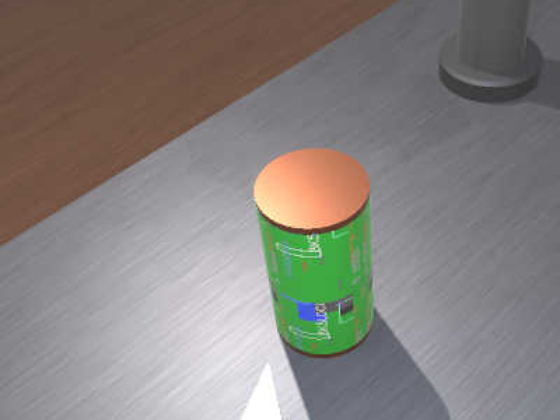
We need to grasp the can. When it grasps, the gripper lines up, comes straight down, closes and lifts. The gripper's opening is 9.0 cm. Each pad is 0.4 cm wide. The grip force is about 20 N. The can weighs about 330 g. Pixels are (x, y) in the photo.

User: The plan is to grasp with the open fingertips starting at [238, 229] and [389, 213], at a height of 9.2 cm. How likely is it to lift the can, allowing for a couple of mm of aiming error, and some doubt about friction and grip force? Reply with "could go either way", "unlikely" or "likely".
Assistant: likely
